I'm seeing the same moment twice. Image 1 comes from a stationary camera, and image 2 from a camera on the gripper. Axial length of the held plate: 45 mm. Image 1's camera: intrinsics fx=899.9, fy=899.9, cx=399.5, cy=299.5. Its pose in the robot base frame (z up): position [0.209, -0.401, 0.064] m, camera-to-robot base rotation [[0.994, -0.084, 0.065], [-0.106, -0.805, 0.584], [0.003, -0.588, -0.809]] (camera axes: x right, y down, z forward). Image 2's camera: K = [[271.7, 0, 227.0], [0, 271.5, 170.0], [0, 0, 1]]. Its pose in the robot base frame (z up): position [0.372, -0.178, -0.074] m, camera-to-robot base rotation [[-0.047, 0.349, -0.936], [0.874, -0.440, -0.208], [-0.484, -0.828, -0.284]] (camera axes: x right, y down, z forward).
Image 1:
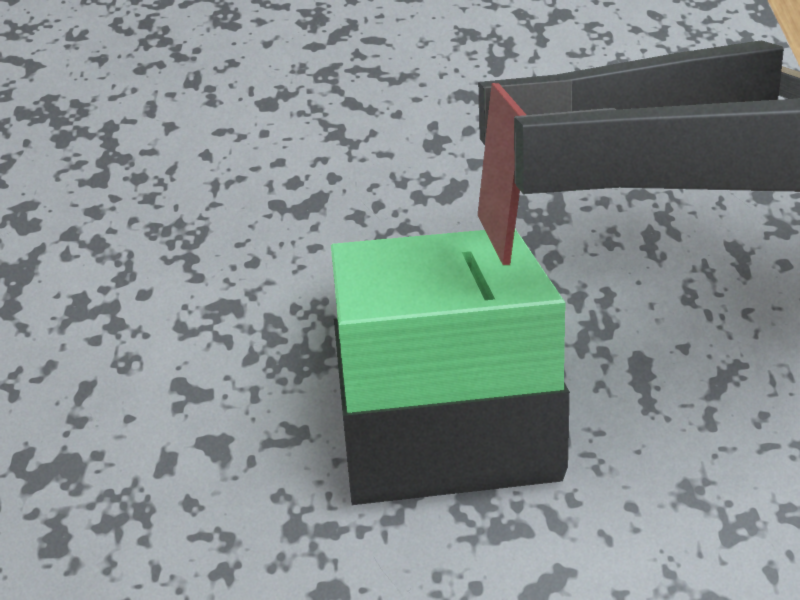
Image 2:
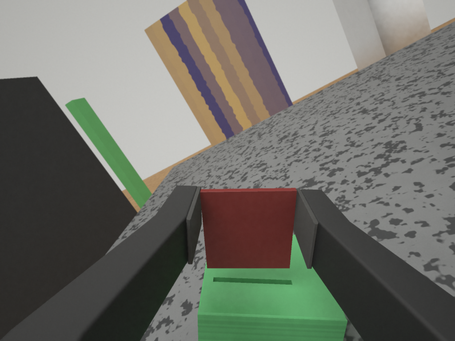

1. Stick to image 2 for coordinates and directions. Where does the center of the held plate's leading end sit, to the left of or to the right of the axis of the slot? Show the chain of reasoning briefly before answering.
Leading end at (248, 266), slot at (252, 280)
Gap along the axis ≈ 13.1 mm
Pushed straight in, it lands at (246, 287)
Its miss has a component of 5.2 px left
Scale that way ≈ 1.89 px/mm
Offset = 5.2 / 1.89 = 2.8 mm
So: Left
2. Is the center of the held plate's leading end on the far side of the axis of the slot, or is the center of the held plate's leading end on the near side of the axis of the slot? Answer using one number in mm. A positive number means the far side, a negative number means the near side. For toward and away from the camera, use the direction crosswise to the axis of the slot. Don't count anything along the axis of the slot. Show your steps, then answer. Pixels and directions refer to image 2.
Image 2: leading end at (248, 266), slot at (252, 280)
Image 1: leading end at (492, 239), slot at (477, 274)
Let g be the gap along the axis, d the offset away from image 2's camera, and s the offset to the right in image 2
s ≈ -2.7 mm
In image 2 it looks 6.4 mm out along the axis: 0.74 g + 0.67 d + 0.01 s = 6.4
In image 1 it looks 5.2 mm across the axis (right is positive): -1.0 d - 0.09 s = 5.2
Solving: g = 13.2 mm, d = -5.0 mm
So: -5.0
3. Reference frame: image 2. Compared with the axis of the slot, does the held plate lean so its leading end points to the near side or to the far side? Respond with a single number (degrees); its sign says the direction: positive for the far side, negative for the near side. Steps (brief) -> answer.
Leading end at (248, 266)
30 mm back along its center line: (247, 218)
If it were straight, that would be at (250, 214)
The difference has a component of 3.9 px to the near side
At about 1.07 px/mm, that's 3.9 / 1.07 = 3.6 mm
Its rear end leans asin(3.6 / 30) = 7° that way, so its leading end points to the far side
So: 7
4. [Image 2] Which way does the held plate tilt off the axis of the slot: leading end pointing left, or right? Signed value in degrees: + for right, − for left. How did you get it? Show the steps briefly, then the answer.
Leading end at (248, 266)
30 mm back along its center line: (247, 218)
If it were straight, that would be at (250, 214)
The difference has a component of 2.6 px left
At about 2.17 px/mm, that's 2.6 / 2.17 = 1.2 mm
Its rear end leans asin(1.2 / 30) = 2° that way, so its leading end points right
So: 2
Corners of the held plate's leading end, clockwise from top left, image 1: (477, 215), (484, 215), (510, 265), (502, 265)
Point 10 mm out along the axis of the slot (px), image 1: (476, 246)
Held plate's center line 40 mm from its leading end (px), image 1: (507, 116)
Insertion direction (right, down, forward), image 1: [0.06, 0.91, 0.41]
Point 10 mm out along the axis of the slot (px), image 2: (253, 265)
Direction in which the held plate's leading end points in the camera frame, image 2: [0.04, 0.89, 0.45]
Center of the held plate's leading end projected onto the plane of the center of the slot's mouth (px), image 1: (493, 276)
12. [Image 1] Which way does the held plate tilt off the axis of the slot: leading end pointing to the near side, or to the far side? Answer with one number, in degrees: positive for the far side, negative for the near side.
2
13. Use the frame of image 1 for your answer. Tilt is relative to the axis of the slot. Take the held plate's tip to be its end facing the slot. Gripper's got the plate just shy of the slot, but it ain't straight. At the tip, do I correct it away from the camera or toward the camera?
Toward
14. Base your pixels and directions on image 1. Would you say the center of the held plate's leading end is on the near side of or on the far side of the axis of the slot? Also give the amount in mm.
Near side, 2.2 mm
